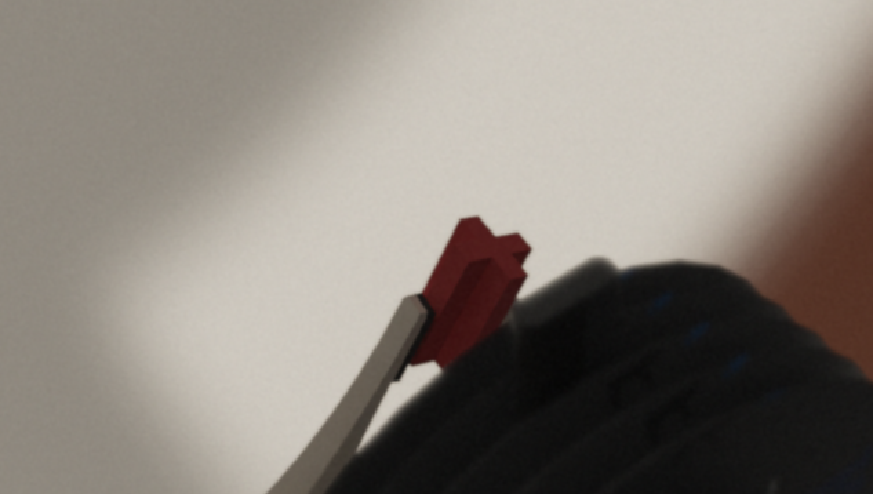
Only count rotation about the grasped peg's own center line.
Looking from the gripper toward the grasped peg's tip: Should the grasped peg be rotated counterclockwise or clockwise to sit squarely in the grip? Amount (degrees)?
counterclockwise, 4.8°

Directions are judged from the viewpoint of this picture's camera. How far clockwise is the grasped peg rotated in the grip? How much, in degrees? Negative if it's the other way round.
-4.8

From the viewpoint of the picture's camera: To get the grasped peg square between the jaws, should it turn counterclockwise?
no
